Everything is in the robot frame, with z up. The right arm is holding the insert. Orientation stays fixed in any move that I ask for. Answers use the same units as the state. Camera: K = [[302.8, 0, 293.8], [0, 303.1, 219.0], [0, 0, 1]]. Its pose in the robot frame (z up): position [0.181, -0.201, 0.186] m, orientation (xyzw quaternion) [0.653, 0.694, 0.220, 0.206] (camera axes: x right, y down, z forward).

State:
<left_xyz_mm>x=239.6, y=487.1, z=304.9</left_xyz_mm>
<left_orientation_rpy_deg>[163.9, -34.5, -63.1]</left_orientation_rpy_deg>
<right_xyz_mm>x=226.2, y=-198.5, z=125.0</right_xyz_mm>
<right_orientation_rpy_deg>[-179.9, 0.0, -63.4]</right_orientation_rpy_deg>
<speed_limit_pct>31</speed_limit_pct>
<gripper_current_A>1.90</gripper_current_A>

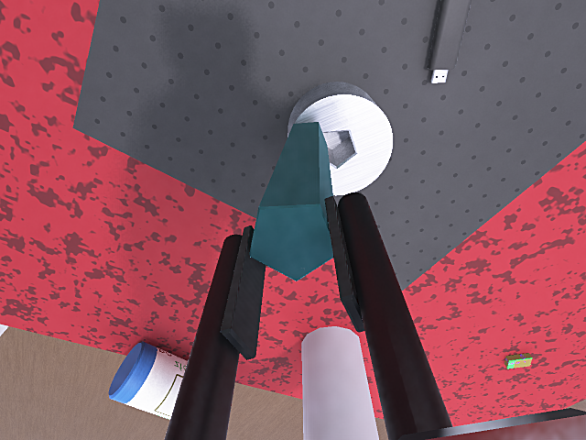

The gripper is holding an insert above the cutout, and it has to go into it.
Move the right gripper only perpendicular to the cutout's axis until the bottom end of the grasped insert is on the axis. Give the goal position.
x=231.1, y=-182.0, z=125.0
